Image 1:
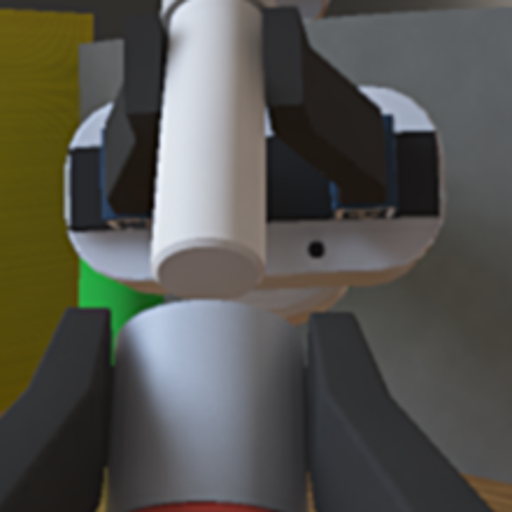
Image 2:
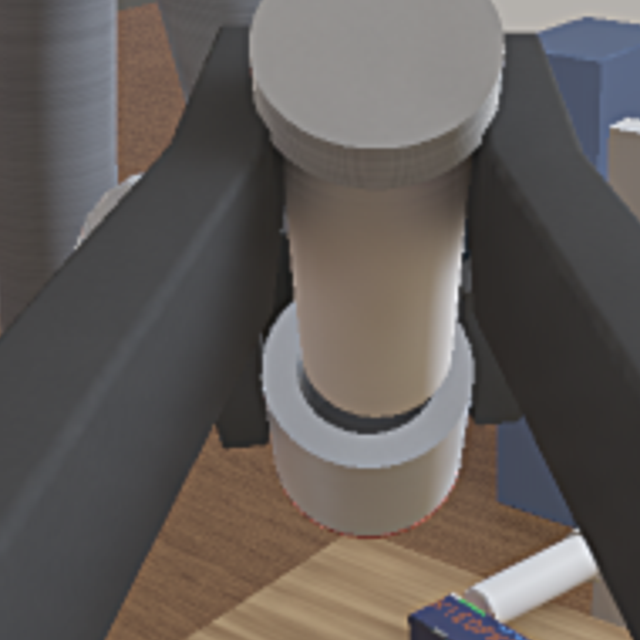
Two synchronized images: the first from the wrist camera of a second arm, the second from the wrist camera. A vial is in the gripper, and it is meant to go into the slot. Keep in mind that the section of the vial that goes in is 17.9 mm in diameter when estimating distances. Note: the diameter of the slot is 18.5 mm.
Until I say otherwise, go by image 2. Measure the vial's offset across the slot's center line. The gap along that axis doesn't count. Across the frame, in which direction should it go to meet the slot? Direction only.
left

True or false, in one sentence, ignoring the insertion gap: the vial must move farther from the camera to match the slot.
True, it must move farther from the camera.
